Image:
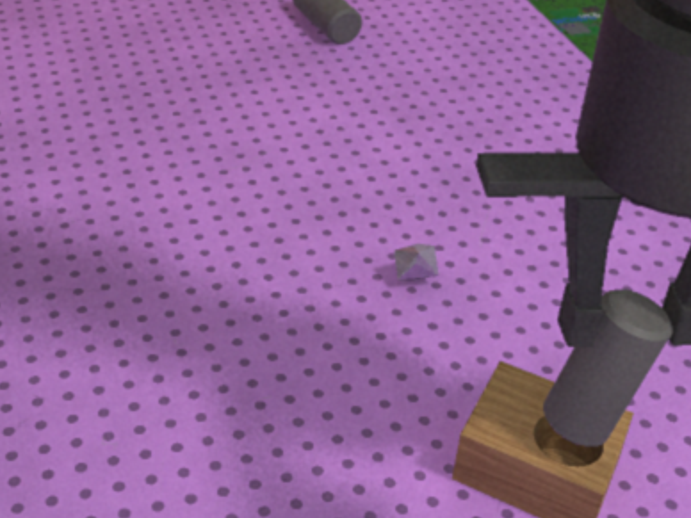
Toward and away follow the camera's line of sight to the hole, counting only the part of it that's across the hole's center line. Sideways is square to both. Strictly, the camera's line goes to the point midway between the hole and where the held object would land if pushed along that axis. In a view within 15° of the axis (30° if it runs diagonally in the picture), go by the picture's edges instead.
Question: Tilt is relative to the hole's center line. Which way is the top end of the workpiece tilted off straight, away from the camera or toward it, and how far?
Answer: Away from the camera, 8 degrees

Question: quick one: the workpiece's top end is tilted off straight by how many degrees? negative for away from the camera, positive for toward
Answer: -8°

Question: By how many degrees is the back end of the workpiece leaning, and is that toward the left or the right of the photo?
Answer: 11°, toward the right.

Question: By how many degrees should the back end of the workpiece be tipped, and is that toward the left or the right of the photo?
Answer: 11°, toward the left.

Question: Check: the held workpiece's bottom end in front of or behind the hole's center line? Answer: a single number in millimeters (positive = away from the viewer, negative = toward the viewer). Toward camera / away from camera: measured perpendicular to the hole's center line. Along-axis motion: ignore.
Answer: -1
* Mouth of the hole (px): (568, 438)
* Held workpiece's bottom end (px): (574, 422)
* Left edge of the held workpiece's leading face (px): (546, 409)
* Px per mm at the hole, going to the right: 2.8
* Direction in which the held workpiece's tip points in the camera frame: [-0.26, 0.82, 0.51]

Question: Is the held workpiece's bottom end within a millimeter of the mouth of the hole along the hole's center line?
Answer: No
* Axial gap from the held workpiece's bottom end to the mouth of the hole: 10 mm
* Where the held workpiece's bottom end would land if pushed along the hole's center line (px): (569, 440)
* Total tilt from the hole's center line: 14°
